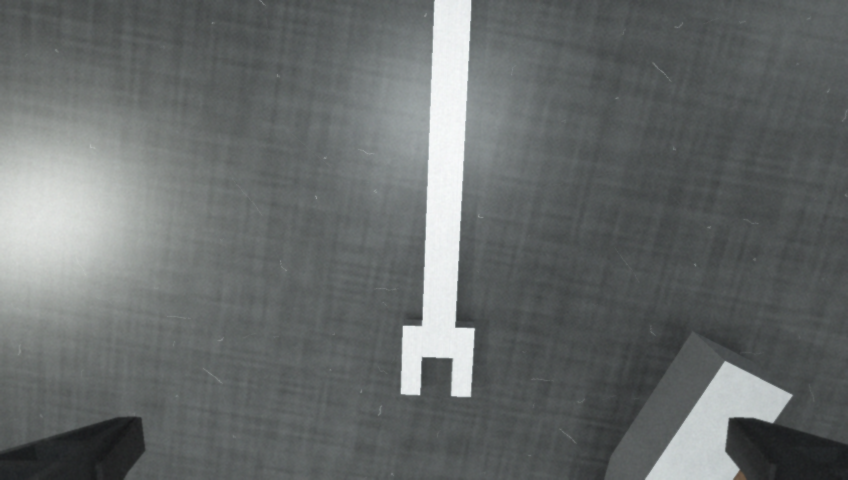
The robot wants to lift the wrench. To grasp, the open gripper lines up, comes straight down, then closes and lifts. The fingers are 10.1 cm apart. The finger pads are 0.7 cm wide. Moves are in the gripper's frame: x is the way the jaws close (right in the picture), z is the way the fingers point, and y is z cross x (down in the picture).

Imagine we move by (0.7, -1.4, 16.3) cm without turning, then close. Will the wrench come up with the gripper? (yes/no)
yes

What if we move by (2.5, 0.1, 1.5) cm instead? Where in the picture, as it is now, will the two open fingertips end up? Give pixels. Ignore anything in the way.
(303, 397) and (817, 397)

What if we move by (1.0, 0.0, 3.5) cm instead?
(255, 353) and (701, 353)
